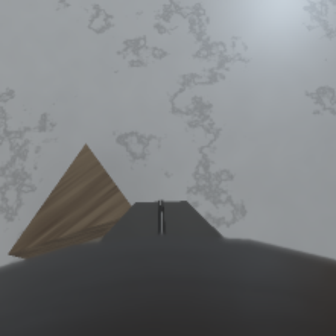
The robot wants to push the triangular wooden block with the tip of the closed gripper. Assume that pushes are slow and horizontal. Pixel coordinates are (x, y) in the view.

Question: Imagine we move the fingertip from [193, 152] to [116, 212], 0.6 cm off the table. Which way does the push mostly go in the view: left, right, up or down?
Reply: left

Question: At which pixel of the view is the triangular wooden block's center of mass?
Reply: [84, 208]

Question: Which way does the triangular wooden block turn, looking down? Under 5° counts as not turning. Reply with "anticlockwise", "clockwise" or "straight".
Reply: clockwise
